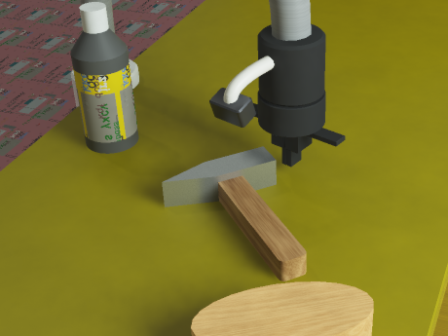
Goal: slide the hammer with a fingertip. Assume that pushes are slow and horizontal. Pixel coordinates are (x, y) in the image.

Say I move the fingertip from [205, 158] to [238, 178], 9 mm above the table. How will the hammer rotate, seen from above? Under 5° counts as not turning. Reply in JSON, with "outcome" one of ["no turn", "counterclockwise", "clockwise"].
{"outcome": "clockwise"}
